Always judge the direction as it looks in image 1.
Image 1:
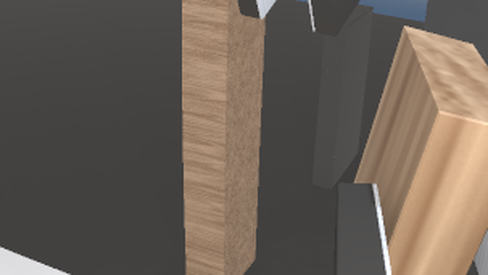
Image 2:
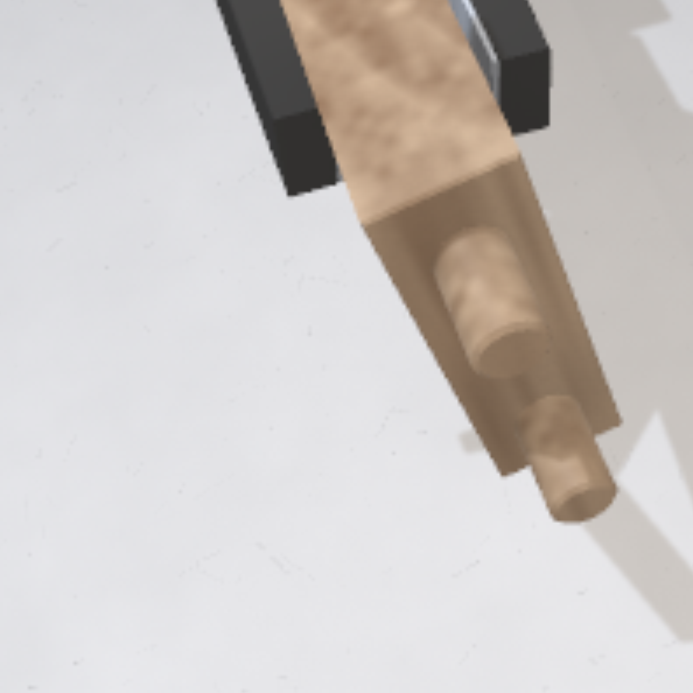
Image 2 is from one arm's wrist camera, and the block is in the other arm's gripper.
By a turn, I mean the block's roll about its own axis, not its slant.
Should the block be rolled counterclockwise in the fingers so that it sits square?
yes
